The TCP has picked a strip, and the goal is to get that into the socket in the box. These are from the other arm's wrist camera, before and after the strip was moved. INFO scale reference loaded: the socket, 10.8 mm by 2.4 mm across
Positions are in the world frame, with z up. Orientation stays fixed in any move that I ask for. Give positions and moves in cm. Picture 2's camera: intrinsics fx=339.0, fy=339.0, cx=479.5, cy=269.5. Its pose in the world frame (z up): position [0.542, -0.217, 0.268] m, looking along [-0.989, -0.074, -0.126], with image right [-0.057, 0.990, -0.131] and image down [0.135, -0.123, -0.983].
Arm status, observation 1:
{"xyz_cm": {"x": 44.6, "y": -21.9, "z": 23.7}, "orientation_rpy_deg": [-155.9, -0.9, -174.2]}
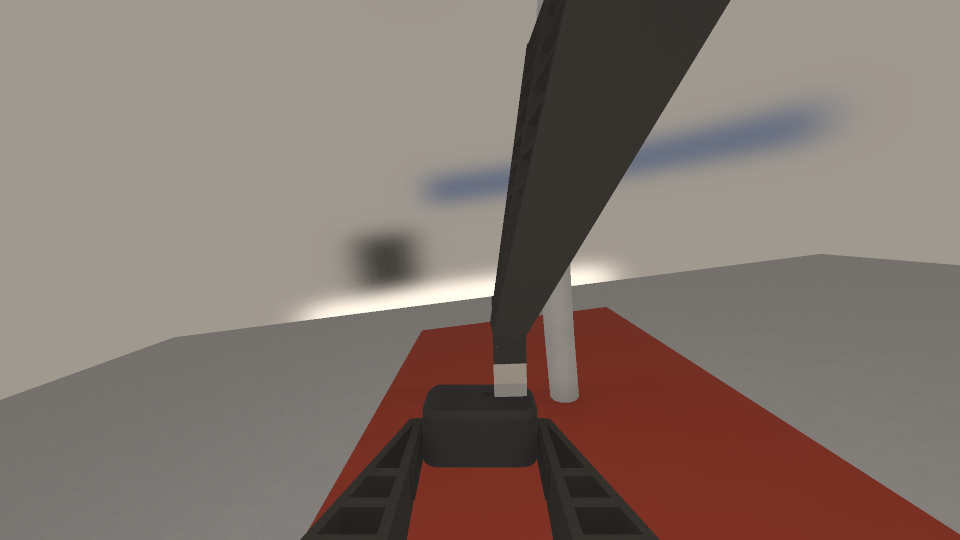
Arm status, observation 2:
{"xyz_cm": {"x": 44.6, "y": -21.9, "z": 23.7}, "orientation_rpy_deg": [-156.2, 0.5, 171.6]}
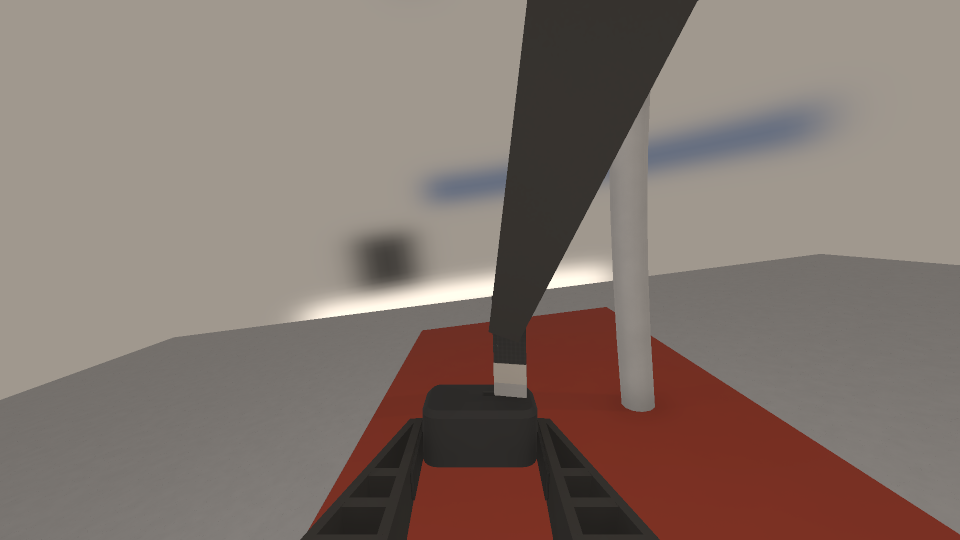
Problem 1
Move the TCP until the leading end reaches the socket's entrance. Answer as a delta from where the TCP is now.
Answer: {"x": -0.2, "y": -0.3, "z": 0.0}
